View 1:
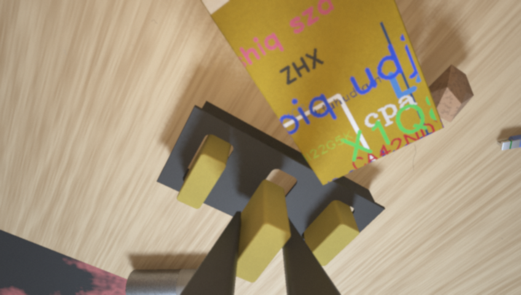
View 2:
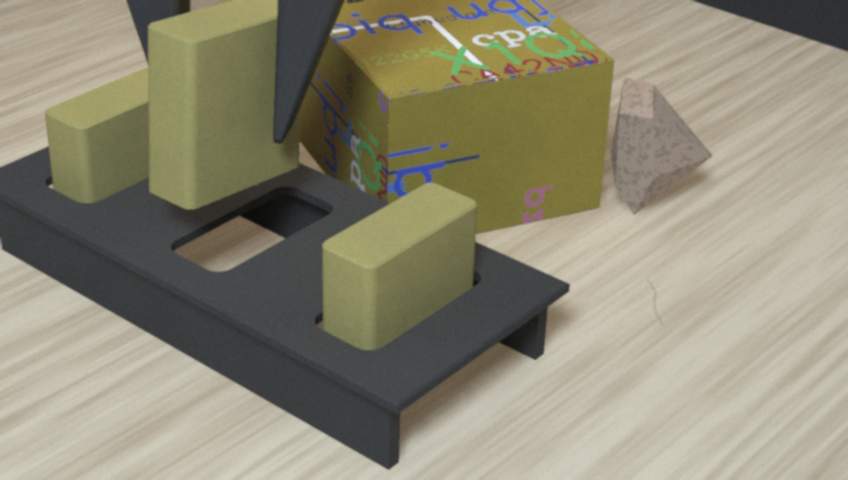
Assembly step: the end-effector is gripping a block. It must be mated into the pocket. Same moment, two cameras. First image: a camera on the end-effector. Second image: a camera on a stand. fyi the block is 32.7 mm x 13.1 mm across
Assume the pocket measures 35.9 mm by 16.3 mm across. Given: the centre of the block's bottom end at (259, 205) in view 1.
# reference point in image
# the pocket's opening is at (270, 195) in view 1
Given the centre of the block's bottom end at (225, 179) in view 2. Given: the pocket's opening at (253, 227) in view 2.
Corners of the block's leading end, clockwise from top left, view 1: (264, 178), (284, 188), (254, 230), (235, 221)

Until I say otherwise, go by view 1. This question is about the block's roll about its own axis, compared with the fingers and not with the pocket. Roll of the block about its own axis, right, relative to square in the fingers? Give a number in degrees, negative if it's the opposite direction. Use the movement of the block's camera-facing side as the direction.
30
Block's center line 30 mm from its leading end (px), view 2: (228, 42)
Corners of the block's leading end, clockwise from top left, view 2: (147, 191), (258, 149), (299, 167), (190, 211)

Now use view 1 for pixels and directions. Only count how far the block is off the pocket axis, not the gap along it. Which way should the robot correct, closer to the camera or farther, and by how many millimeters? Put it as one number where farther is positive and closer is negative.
+1 mm

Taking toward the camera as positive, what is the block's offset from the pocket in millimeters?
1 mm
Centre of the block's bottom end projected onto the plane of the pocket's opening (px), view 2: (227, 221)

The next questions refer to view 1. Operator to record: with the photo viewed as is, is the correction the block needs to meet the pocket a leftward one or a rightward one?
Rightward
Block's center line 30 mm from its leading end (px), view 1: (259, 245)
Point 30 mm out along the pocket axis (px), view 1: (270, 234)

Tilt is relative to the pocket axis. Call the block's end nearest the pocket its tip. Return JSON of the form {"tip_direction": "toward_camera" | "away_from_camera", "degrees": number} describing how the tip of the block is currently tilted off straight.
{"tip_direction": "away_from_camera", "degrees": 5}

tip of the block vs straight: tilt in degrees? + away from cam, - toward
+5°
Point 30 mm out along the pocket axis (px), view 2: (249, 98)

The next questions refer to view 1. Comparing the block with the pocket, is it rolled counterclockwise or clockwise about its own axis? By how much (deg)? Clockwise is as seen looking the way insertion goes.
Counterclockwise, 1°

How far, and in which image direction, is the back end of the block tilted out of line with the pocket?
2° to the right

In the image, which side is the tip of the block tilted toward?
Left
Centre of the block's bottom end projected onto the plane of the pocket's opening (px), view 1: (260, 194)
